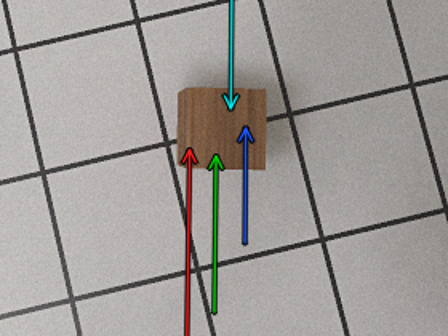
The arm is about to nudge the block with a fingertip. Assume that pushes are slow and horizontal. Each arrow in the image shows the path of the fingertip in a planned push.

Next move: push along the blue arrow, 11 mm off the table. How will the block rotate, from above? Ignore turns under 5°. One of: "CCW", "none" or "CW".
CCW
